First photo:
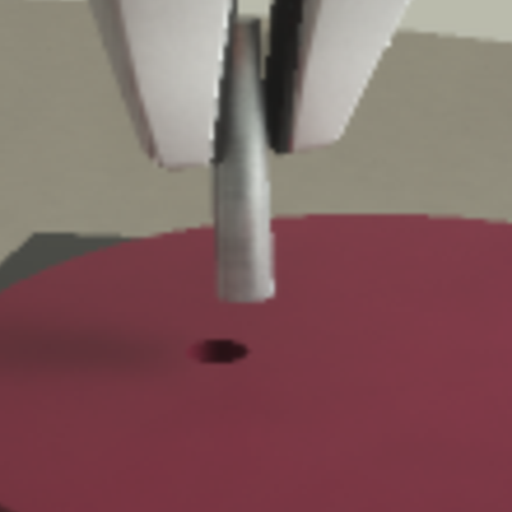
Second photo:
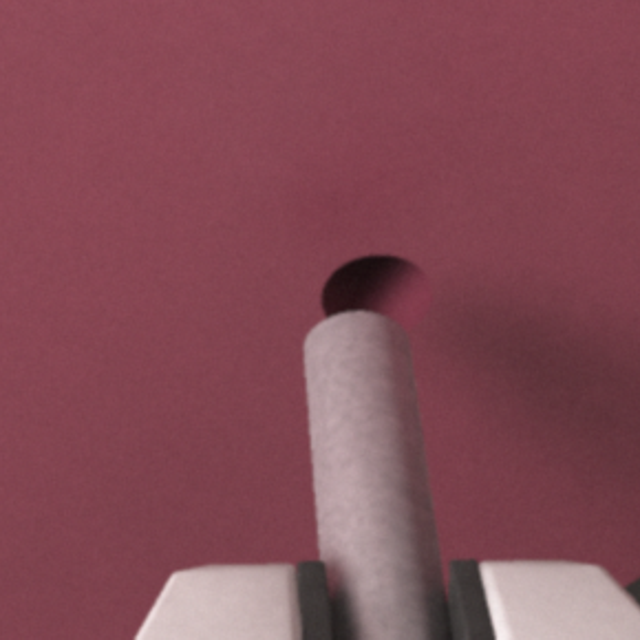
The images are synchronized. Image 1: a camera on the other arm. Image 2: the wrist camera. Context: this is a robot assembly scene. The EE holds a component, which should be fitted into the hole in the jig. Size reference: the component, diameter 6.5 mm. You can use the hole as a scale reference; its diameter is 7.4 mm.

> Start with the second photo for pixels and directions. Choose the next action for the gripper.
Tilt the component's tail end 5° nearer to the camera, pivoting on its tip. Move the component 1.7 mm to the right and 3.5 mm further from the camera. Then push it straight in.
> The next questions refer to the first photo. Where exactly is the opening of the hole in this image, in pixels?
(217,351)
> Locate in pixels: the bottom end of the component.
(245,294)
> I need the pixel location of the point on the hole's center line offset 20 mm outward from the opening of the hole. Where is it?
(214,187)
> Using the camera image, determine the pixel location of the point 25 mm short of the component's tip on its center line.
(234,77)
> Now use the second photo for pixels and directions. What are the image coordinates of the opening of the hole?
(376,297)
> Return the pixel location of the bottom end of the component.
(356,347)
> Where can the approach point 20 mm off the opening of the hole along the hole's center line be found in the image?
(414,552)
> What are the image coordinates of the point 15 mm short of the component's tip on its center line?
(381,572)
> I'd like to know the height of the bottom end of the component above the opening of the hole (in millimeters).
7.7 mm
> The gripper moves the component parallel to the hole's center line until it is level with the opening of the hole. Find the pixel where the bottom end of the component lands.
(345,260)
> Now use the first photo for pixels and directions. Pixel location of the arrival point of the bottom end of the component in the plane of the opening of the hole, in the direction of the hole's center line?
(246,357)
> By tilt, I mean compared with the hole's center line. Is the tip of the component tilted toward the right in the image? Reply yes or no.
yes
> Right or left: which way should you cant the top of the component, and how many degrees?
Right, 2 degrees
